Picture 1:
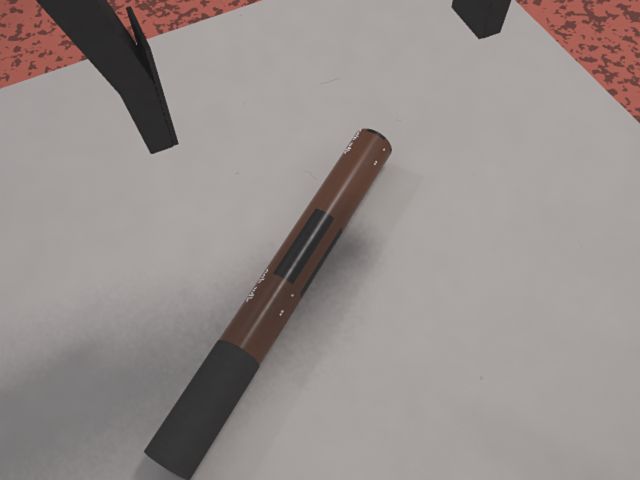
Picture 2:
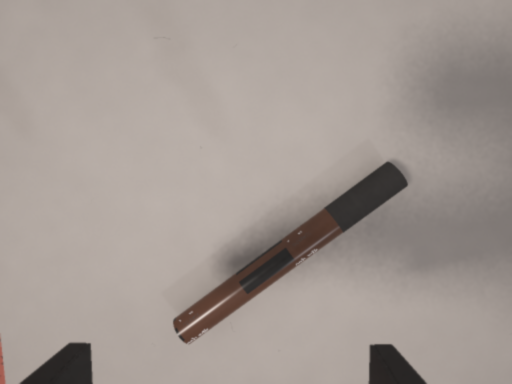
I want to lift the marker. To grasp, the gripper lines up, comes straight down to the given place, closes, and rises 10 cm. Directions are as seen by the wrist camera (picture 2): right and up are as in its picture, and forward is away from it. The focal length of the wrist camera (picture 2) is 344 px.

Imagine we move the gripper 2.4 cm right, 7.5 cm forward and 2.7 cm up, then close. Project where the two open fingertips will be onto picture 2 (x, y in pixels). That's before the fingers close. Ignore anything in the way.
(203, 244) and (367, 244)

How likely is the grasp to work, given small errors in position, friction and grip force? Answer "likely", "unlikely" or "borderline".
likely

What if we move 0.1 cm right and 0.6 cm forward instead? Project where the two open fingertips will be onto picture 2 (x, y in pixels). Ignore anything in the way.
(104, 356) and (366, 357)

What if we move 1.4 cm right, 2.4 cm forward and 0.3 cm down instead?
(157, 343) and (385, 344)
